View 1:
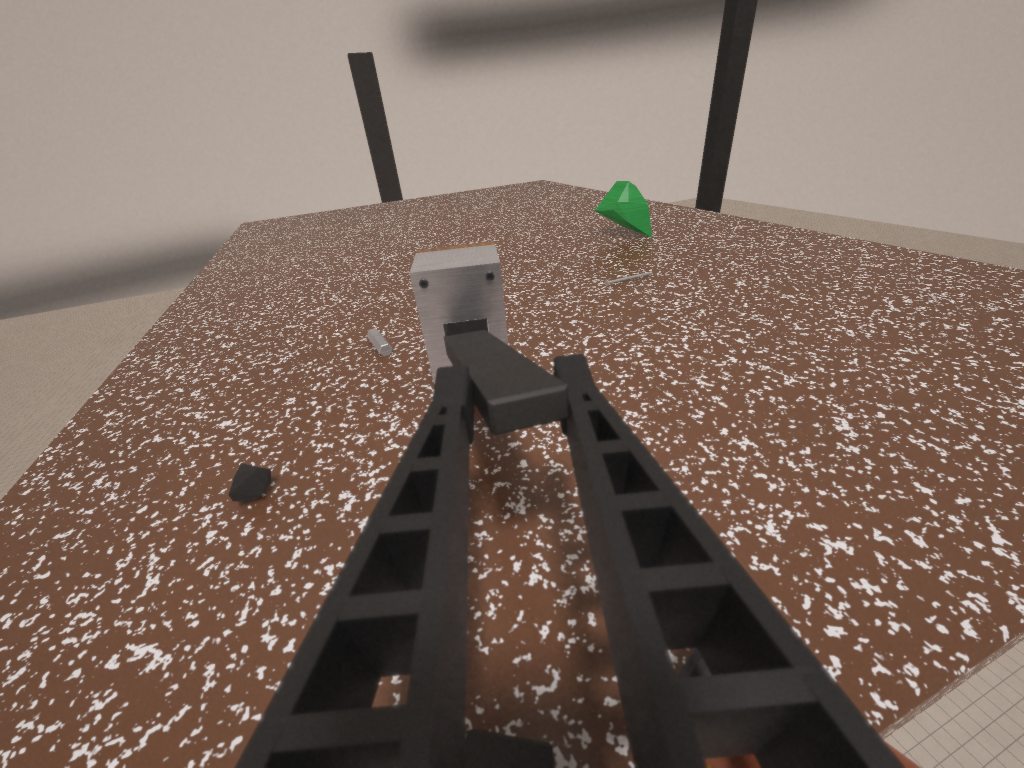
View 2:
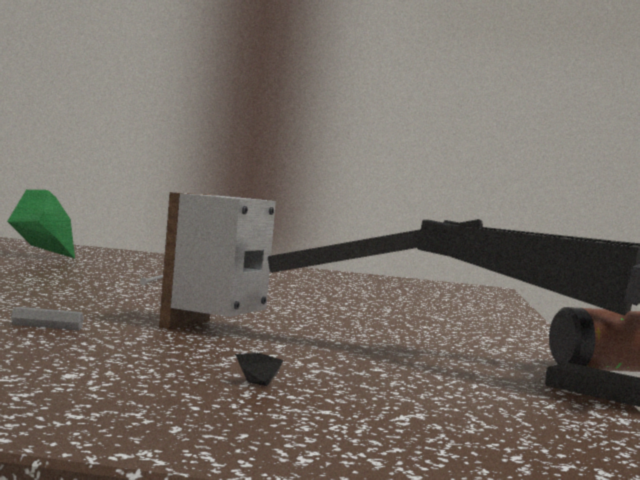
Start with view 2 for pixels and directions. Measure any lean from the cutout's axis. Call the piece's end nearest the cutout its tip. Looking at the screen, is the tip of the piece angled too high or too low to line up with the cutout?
Too low

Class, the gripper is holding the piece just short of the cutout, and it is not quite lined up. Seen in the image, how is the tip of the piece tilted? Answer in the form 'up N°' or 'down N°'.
down 16.4°

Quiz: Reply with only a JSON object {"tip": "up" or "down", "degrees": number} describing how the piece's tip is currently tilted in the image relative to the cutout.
{"tip": "down", "degrees": 16.4}

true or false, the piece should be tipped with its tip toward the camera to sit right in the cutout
false

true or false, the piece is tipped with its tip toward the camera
true

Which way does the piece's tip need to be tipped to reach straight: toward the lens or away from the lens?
Away from the lens, by 8.5°.
